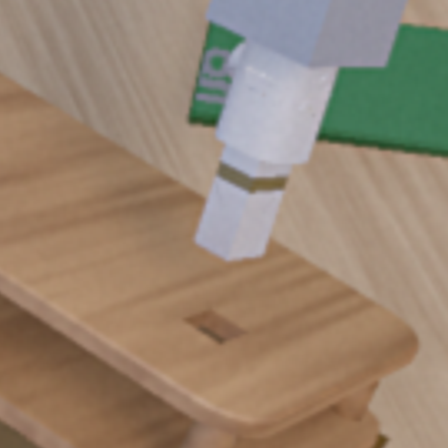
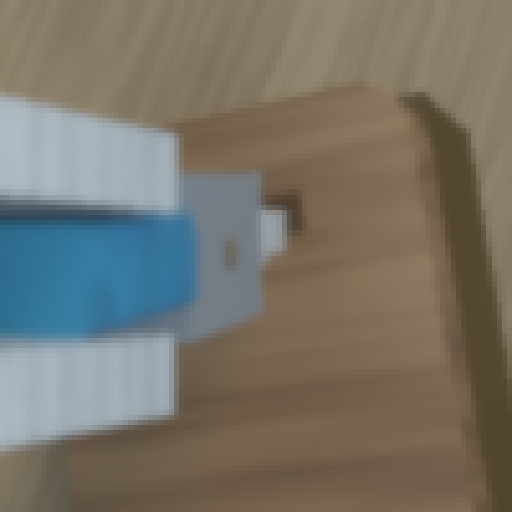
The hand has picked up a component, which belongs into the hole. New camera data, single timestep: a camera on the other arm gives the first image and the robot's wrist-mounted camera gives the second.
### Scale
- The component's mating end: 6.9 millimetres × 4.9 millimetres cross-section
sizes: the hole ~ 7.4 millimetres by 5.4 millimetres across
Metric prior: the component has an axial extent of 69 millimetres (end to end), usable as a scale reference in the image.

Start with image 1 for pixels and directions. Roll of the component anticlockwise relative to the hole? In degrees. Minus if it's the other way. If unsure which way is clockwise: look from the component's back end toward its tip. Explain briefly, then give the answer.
Across its tip, its midline runs from [211, 240] to [244, 258]
Matched to the hole, that would run from [209, 240] to [246, 258]
So it's rolled about 10° clockwise
Answer: -10

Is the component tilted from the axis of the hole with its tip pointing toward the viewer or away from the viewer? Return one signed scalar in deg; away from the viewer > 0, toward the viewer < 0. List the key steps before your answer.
Tip at [228, 249]
20 mm back along its center line: [282, 85]
If it were straight, that would be at [298, 93]
The difference has a component of 1.8 px away from the viewer
At about 2.34 px/mm, that's 1.8 / 2.34 = 0.8 mm
Its back end leans asin(0.8 / 20) = 2° that way, so its tip points toward the viewer
Answer: -2

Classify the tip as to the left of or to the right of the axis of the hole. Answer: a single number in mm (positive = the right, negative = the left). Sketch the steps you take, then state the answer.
Tip at [228, 249], hole at [215, 326]
Gap along the axis ≈ 8.6 mm
Pushed straight in, it lands at [198, 315]
Its miss has a component of 19.8 px to the left
Scale that way ≈ 8.77 px/mm
Offset = 19.8 / 8.77 = 2.3 mm
Answer: -2.3
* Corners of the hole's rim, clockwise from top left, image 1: [181, 319], [210, 308], [248, 332], [220, 344]
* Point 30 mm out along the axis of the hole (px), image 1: [320, 92]
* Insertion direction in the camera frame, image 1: [-0.40, 0.89, 0.21]
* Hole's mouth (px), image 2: [276, 216]
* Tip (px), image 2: [258, 230]
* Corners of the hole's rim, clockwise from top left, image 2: [246, 201], [299, 190], [305, 231], [252, 241]
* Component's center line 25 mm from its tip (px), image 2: [189, 243]
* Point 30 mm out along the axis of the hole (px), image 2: [195, 198]
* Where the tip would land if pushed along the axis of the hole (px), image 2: [278, 234]

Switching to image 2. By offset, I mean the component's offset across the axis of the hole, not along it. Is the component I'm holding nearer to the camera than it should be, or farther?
It's nearer than it should be.

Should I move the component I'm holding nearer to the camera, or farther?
I should move it farther.
